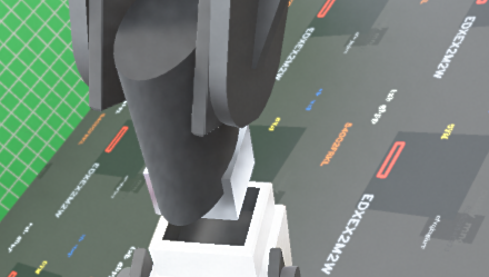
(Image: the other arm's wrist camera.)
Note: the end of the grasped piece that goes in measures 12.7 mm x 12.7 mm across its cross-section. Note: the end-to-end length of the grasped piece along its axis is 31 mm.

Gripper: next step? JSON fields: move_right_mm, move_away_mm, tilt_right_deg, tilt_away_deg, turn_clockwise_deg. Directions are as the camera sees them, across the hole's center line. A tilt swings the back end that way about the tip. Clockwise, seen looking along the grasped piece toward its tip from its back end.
{"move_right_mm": 0.0, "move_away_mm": 0.0, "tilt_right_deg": 0, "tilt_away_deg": 0, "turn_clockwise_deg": 0}
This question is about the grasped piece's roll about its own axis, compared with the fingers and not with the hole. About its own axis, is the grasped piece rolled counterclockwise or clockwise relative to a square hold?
counterclockwise
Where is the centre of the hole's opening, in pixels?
(212, 213)
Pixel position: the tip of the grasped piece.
(207, 189)
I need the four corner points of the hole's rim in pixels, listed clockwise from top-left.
(183, 182), (260, 187), (244, 246), (161, 240)
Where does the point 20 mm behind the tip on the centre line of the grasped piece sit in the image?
(184, 87)
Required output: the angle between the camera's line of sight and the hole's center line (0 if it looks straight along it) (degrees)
45
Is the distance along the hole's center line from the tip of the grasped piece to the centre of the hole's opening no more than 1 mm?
no
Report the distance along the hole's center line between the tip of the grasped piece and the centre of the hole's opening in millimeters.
5 mm
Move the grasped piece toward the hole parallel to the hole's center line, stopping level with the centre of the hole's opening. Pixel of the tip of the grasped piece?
(212, 213)
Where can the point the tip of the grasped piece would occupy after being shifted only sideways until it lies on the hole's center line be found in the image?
(207, 190)
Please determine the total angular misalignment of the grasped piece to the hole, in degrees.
0
